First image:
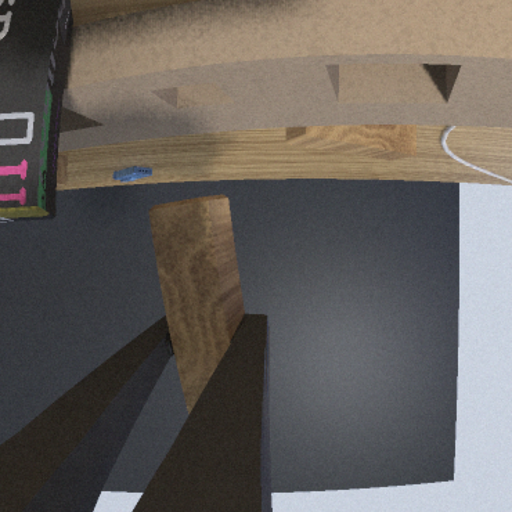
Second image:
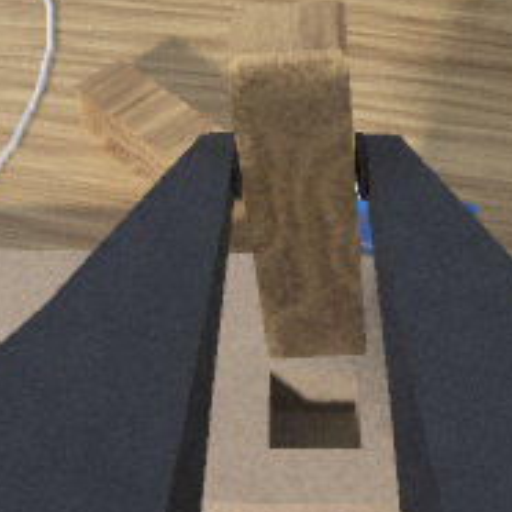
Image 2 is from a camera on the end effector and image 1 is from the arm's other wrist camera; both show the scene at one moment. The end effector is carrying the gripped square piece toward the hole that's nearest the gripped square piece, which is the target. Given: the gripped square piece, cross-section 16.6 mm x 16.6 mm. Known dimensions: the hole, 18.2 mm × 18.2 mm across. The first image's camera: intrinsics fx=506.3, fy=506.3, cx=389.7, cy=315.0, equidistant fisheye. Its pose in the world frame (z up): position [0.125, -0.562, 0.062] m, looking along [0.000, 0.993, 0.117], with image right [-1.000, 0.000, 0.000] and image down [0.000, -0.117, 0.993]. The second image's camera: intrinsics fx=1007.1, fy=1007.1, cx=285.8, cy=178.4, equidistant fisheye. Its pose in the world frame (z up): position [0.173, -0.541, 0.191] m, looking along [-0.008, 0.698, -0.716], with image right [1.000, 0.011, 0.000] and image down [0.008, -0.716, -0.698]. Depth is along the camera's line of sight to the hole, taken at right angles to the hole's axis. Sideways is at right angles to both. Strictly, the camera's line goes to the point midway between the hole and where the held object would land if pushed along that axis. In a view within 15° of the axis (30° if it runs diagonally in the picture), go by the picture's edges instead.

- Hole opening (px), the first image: [193, 96]
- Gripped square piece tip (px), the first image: [189, 199]
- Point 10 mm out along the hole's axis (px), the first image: [191, 131]
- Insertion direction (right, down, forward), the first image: [0.00, -0.99, -0.12]
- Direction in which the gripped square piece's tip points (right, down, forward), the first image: [-0.09, -0.96, -0.26]
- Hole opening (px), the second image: [314, 408]
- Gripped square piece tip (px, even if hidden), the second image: [317, 326]
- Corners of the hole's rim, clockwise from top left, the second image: [269, 370], [358, 370], [361, 448], [267, 448]
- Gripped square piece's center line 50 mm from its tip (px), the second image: [292, 85]
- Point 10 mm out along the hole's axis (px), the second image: [315, 381]
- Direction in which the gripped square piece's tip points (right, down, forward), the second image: [0.09, 0.79, 0.60]
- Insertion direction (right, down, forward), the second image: [0.00, 0.70, 0.72]
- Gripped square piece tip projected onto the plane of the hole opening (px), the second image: [314, 409]
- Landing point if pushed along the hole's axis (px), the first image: [193, 96]

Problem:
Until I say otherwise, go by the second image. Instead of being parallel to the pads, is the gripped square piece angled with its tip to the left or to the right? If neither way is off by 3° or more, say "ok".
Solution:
Right

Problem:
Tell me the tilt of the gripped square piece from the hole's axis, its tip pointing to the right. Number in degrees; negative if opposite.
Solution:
+6

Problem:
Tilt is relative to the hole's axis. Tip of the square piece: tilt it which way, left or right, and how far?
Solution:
6° to the left

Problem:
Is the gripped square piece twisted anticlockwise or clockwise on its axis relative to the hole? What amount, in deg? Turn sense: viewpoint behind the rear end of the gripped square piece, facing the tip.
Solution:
0°

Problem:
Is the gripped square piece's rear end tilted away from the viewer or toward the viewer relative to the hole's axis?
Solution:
Away

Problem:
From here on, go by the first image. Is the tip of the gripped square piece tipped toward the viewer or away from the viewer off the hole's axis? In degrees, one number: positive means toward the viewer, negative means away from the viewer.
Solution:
+6
